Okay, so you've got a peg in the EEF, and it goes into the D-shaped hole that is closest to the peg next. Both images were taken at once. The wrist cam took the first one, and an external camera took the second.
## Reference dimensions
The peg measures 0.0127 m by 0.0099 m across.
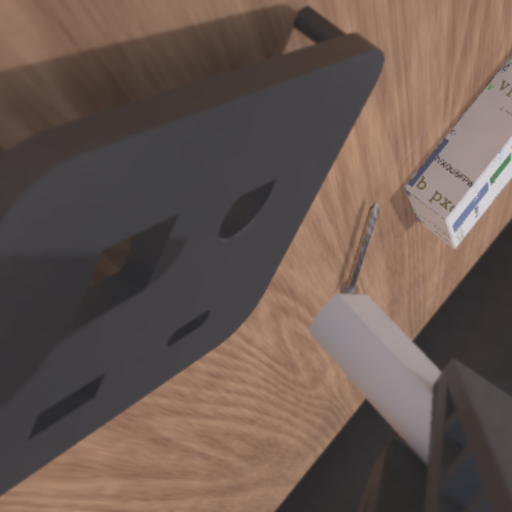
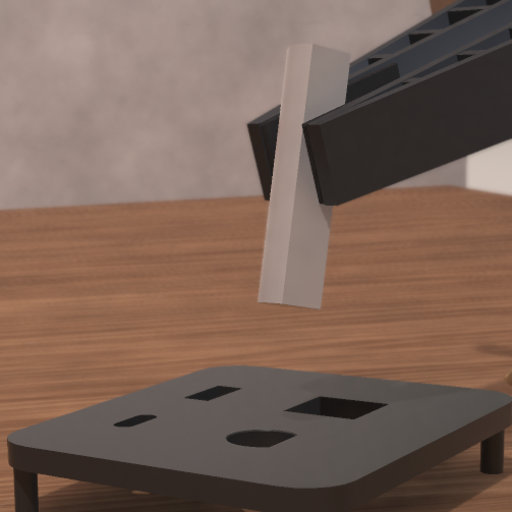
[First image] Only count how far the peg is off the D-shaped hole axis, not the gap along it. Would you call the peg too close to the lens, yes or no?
Yes
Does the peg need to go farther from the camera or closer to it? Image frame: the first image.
Farther from the camera, by 7.6 mm.
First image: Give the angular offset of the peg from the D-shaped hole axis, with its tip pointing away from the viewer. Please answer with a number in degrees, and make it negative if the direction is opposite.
+11
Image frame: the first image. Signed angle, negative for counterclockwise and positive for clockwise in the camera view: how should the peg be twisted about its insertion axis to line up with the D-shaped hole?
-20°
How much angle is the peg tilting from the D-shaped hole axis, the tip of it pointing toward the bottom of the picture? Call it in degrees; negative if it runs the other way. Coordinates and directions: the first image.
-8
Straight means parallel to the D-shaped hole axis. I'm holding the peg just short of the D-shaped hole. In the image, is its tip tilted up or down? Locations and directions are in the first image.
Up
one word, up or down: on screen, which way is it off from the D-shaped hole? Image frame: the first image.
down
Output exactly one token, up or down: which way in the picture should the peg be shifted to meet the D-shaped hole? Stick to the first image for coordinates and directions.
up
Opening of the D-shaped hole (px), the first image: [248, 207]
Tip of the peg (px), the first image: [339, 310]
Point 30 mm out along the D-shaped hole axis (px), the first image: [380, 311]
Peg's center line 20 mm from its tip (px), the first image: [420, 396]
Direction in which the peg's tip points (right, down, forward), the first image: [-0.67, -0.65, 0.35]
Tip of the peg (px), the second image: [289, 305]
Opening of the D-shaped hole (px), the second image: [263, 438]
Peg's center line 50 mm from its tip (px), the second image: [318, 58]
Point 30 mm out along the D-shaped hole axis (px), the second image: [262, 290]
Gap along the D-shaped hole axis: 25.9 mm
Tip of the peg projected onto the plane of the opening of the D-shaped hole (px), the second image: [289, 430]
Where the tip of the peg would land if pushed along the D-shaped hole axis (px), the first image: [222, 216]
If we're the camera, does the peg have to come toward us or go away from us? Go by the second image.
toward us
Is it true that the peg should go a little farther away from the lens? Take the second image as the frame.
No
